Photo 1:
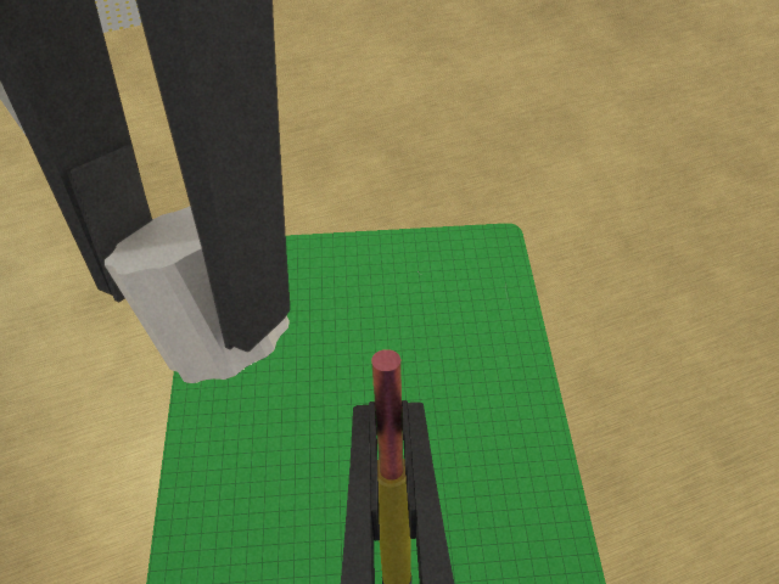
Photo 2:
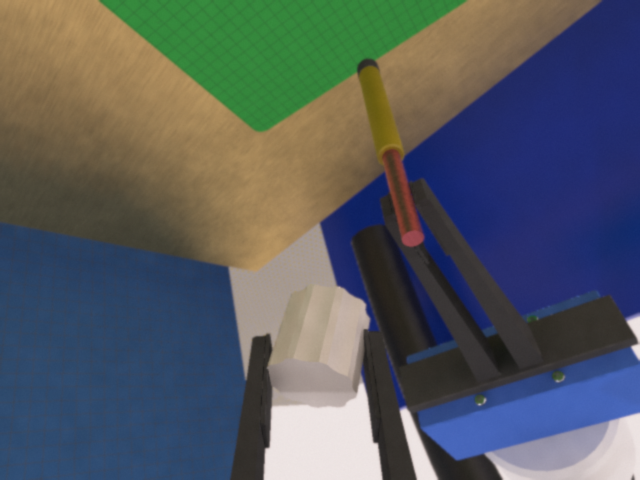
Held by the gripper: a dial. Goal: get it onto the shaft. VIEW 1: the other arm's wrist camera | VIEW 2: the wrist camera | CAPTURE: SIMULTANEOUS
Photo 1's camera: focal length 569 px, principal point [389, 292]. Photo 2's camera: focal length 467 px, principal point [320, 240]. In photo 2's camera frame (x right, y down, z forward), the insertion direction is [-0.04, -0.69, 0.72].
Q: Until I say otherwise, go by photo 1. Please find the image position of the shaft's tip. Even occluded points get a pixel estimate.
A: [386, 360]
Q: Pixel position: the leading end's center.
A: [230, 340]
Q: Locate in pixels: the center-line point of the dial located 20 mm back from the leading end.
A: [184, 253]
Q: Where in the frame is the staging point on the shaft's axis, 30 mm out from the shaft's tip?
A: [380, 243]
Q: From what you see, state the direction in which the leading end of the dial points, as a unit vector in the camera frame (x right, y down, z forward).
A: [0.25, 0.80, 0.54]
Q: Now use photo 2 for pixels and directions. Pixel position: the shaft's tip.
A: [412, 238]
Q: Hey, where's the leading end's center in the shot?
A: [328, 310]
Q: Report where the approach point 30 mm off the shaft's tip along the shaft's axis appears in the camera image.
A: [436, 326]
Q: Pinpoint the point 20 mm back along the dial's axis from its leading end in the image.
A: [313, 371]
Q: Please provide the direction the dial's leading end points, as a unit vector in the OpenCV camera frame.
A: [0.21, -0.69, 0.70]
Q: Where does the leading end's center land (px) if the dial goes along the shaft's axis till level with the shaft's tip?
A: [326, 283]
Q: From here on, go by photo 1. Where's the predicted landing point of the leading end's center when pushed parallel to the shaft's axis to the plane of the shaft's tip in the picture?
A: [241, 376]
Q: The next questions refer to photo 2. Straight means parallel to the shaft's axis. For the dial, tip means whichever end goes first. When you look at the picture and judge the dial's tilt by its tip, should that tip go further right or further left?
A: The tip should go further left.
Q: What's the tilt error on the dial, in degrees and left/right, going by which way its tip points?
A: 14° right
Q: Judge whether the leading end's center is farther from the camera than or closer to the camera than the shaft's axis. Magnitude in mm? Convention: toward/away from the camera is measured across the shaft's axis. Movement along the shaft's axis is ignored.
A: Farther, 13.4 mm
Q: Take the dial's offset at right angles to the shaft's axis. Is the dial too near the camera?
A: No
